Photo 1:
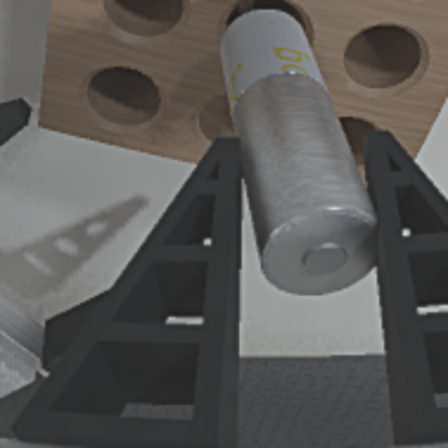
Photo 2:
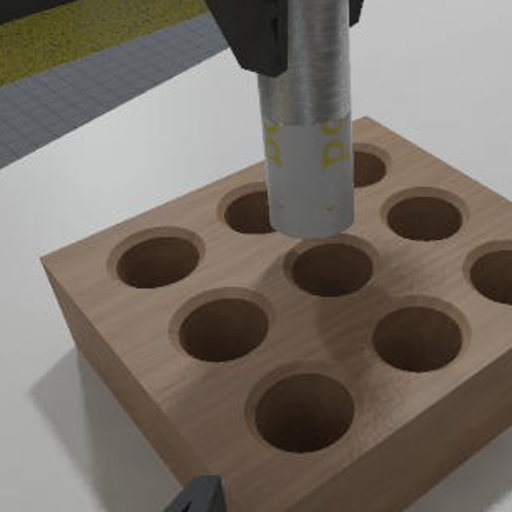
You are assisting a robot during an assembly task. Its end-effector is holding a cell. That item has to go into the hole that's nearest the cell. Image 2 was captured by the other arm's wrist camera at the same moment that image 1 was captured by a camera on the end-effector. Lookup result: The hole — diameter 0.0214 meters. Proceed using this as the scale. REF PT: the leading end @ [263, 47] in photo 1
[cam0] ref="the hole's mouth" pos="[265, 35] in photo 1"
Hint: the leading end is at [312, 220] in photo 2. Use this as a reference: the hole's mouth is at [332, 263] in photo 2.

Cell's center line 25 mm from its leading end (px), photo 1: [279, 104]
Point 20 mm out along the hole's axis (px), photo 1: [264, 83]
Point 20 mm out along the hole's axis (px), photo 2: [327, 200]
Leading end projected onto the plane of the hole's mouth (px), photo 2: [316, 257]
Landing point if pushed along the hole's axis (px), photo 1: [264, 19]
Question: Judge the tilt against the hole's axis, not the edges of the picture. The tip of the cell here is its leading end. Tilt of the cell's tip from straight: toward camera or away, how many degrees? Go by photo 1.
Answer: Away, 5.7°
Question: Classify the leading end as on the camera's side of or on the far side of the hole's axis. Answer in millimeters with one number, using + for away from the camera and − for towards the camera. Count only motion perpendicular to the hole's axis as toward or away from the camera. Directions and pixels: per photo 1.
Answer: -5.0
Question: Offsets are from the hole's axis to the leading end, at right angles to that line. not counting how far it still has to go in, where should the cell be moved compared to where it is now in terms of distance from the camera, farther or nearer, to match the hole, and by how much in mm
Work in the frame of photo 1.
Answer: farther, 5.0 mm
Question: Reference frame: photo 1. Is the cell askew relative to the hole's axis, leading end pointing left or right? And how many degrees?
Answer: 8.7 deg left
